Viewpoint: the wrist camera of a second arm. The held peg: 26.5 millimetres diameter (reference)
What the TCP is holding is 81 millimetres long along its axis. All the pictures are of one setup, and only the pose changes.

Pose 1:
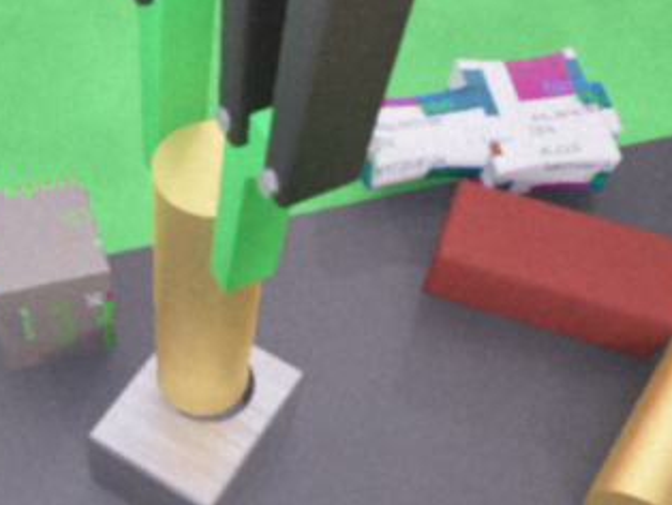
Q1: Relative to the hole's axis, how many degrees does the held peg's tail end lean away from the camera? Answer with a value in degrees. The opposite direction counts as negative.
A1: 1.5
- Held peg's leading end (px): (201, 375)
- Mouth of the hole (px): (209, 381)

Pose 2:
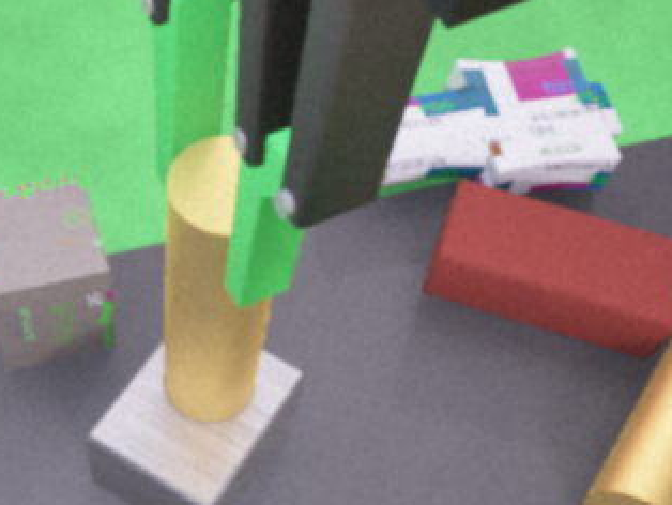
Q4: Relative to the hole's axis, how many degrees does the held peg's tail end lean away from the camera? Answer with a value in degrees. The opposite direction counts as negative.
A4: 0.0
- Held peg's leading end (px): (209, 381)
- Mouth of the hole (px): (209, 381)

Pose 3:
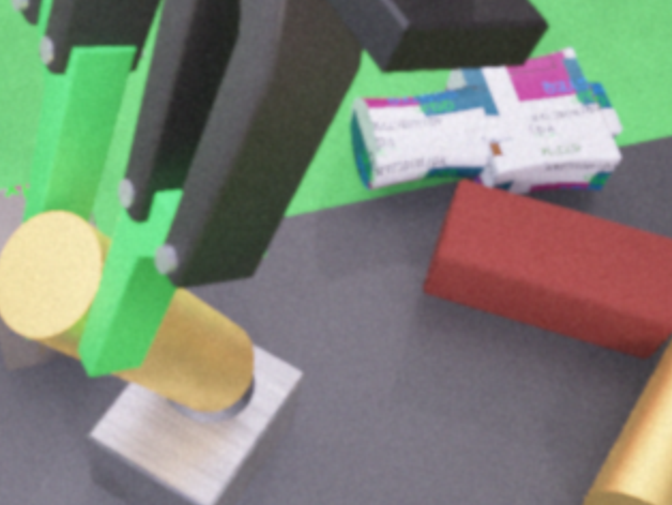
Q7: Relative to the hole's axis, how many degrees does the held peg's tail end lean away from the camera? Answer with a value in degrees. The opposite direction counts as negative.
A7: -19.6
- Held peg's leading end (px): (211, 366)
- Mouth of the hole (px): (209, 381)

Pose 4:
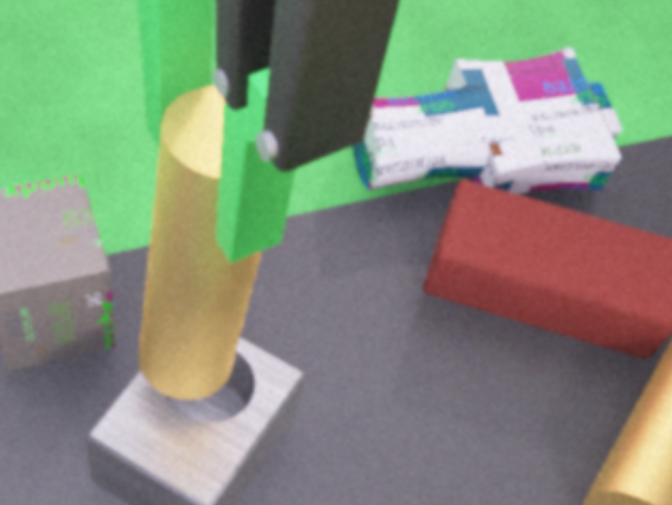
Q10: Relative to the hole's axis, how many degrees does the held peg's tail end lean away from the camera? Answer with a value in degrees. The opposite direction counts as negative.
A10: 3.6
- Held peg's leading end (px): (185, 359)
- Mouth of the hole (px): (209, 381)

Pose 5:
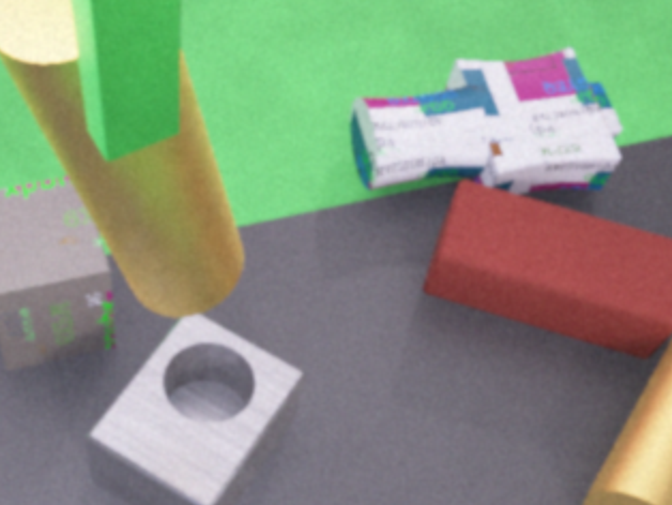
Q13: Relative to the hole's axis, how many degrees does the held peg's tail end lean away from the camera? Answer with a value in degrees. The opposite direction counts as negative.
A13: -9.0
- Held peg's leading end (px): (185, 263)
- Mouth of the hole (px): (209, 381)

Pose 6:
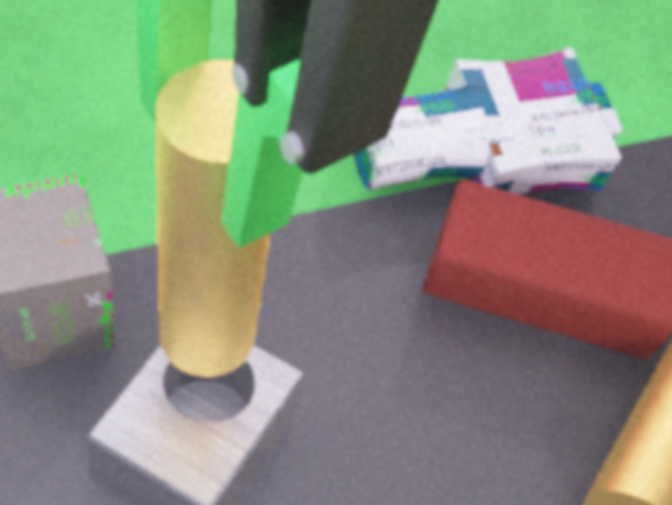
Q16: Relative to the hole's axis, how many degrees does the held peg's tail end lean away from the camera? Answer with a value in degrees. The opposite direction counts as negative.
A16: -0.5
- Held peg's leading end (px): (206, 334)
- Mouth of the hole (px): (209, 381)
